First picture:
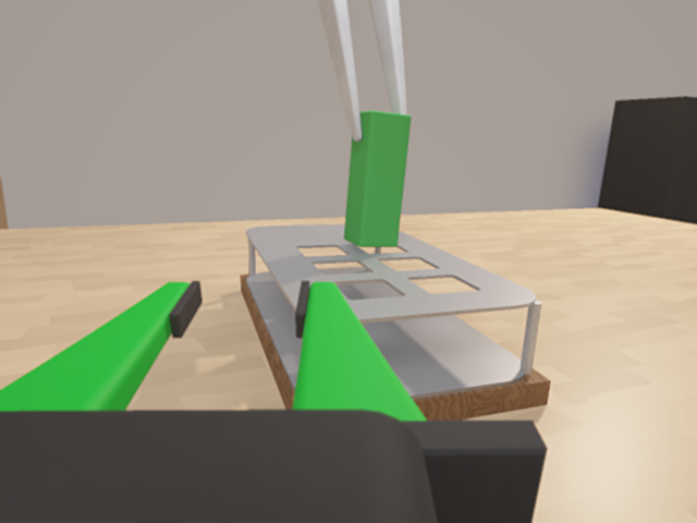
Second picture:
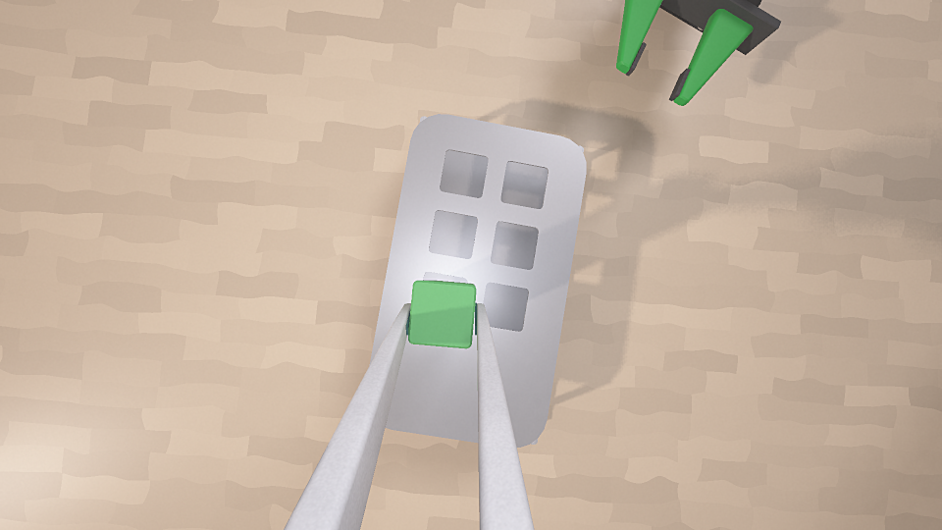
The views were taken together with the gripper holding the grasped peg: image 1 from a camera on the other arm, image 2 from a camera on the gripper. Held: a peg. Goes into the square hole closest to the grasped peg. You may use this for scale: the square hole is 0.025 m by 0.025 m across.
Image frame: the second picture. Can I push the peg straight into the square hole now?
No. Swing the peg's back end 3 degrees right, pivoting on its tip. Twist it 5 degrees clockwise, as seen from its back end. Shift the peg 5.4 mm left and 4.0 mm up in the image. Then push it straight in.

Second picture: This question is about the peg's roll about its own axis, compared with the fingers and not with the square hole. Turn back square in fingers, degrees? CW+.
-5°

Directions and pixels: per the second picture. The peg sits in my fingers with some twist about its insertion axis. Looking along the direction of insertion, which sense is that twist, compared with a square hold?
Clockwise
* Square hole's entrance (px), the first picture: (381, 247)
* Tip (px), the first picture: (370, 243)
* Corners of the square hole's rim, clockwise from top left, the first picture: (353, 243), (392, 242), (410, 251), (369, 253)
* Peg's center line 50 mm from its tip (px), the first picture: (378, 155)
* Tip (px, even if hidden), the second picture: (452, 303)
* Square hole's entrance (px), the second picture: (442, 296)
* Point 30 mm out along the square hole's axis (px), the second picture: (441, 298)
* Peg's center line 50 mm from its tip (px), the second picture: (446, 310)
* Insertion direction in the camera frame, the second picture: [-0.06, 0.04, 1.00]
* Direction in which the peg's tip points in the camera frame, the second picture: [0.00, 0.03, 1.00]
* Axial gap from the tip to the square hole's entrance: 2.3 mm
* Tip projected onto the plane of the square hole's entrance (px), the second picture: (452, 303)
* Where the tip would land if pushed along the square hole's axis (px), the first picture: (369, 247)

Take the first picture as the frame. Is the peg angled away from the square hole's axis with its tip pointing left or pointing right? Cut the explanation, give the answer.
Left
